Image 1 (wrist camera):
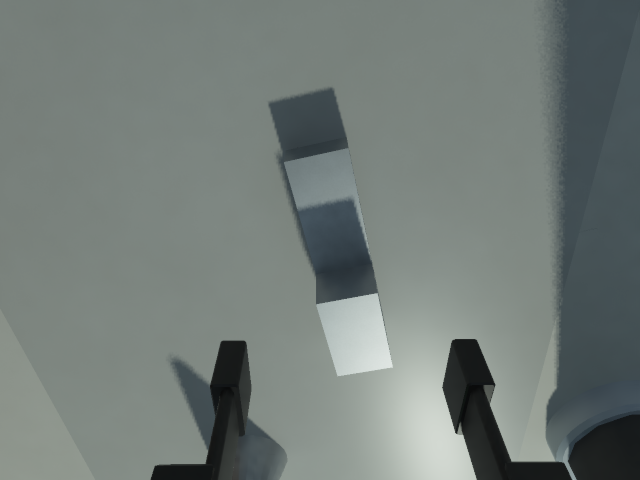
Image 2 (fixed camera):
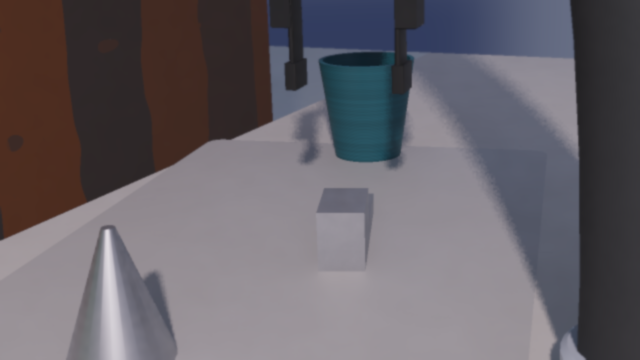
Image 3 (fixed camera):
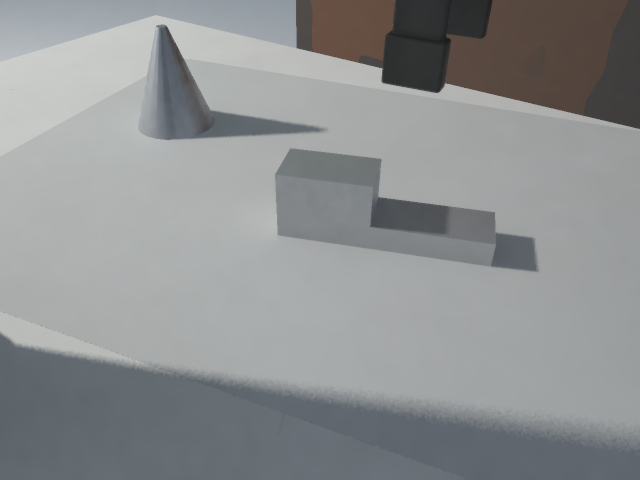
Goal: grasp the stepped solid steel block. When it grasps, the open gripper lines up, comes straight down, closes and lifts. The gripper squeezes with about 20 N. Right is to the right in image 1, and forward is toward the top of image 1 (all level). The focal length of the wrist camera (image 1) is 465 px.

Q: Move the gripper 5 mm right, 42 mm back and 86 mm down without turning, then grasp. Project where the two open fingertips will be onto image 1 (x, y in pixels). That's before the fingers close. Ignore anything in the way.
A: [284, 297] and [404, 297]

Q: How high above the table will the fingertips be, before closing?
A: 13 mm

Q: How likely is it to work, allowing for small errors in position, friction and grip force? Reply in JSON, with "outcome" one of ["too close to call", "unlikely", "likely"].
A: {"outcome": "likely"}
